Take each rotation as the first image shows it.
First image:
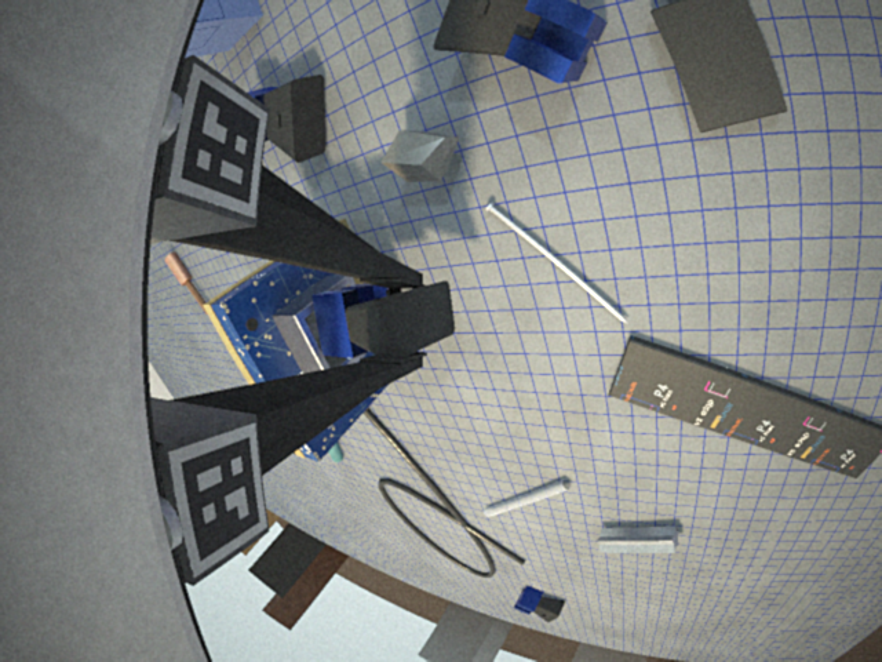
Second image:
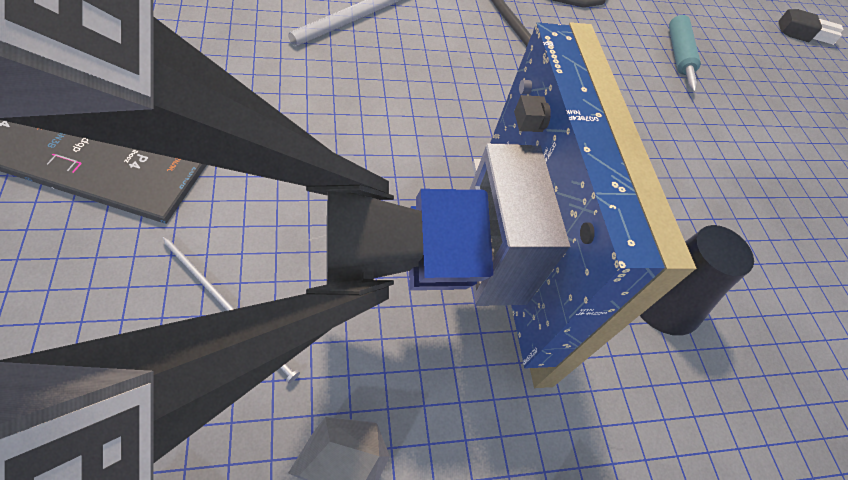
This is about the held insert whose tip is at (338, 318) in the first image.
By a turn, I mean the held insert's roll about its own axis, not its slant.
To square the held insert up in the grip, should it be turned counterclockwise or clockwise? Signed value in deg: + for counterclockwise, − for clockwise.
-13

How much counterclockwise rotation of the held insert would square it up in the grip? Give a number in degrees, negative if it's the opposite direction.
-13
